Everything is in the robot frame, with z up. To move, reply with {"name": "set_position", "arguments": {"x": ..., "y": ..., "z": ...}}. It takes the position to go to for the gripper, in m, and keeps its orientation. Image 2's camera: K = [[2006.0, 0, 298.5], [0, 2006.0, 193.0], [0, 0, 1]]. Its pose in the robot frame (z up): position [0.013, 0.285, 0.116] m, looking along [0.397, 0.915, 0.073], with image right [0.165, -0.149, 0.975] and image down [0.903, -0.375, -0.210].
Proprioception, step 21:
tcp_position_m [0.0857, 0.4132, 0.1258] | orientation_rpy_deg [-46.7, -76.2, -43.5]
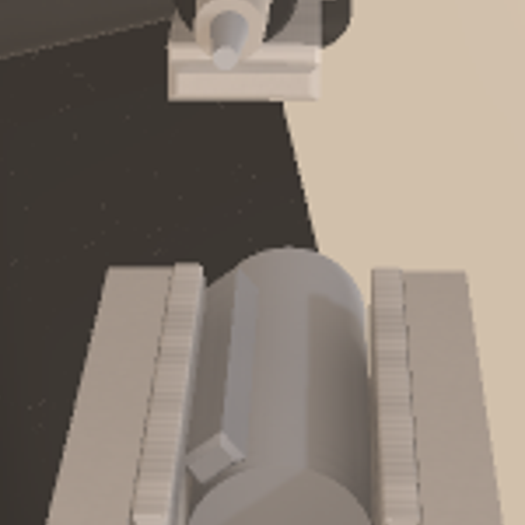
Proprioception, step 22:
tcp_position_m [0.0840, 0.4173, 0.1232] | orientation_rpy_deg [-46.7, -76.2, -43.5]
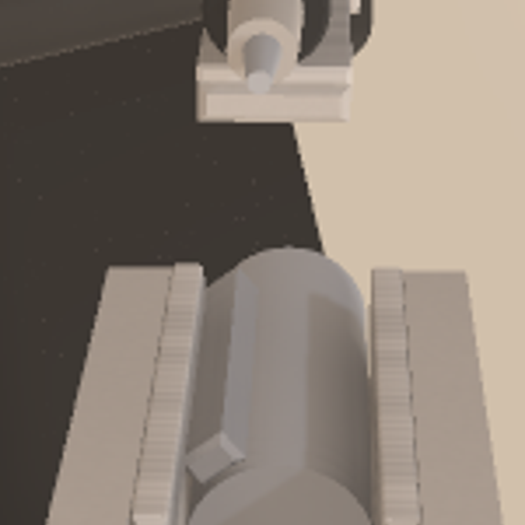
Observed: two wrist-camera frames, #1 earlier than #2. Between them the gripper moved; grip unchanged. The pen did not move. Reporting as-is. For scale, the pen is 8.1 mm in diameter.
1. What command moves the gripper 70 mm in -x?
{"name": "set_position", "arguments": {"x": 0.0140, "y": 0.4173, "z": 0.1232}}
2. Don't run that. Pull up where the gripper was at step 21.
[0.0857, 0.4132, 0.1258]
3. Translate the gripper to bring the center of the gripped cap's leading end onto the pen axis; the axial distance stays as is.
{"name": "set_position", "arguments": {"x": 0.0788, "y": 0.4178, "z": 0.1204}}
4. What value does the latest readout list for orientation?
[-46.7, -76.2, -43.5]
